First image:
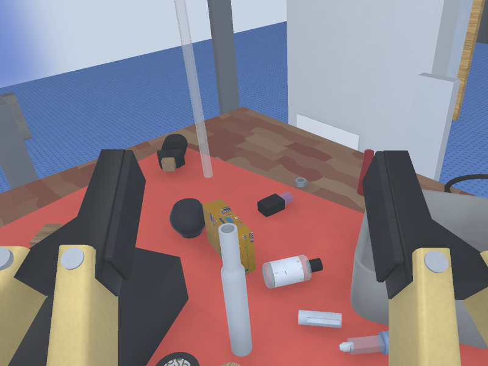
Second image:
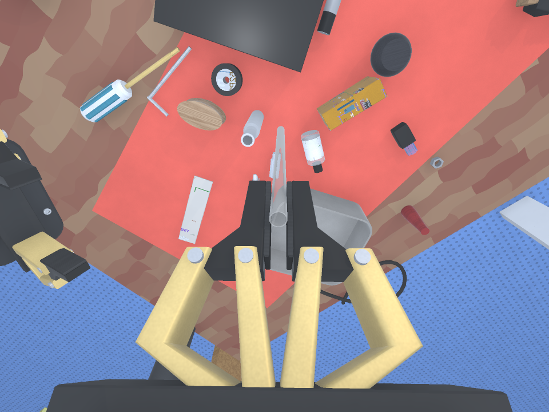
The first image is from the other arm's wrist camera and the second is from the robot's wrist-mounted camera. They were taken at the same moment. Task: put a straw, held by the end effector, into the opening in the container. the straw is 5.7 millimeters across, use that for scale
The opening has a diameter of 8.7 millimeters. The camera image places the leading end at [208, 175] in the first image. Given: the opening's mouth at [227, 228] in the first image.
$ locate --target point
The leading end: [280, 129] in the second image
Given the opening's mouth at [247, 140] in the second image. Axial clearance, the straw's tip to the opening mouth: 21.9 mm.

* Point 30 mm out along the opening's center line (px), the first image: [222, 188]
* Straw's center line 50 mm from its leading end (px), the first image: [196, 103]
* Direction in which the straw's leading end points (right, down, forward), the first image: [0.09, 0.84, 0.53]
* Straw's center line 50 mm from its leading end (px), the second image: [280, 145]
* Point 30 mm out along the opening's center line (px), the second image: [243, 149]
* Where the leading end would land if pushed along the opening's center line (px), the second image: [280, 124]
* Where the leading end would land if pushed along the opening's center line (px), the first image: [212, 203]
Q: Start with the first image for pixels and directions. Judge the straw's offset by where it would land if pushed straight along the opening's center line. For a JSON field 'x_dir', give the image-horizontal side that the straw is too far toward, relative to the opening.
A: left
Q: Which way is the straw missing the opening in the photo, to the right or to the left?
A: It's missing it to the left.
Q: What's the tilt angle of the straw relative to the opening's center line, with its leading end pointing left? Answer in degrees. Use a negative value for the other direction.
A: -1
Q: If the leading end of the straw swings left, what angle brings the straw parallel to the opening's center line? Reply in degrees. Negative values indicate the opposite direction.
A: 1
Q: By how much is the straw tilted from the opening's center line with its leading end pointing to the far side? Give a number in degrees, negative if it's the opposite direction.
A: 0
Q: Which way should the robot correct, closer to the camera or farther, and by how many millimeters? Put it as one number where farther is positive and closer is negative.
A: -30.9 mm
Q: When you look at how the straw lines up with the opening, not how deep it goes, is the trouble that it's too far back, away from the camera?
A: Yes
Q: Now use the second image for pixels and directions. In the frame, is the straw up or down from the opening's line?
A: It's up from the line in the frame.
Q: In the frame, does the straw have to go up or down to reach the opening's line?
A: It has to go down in the frame.
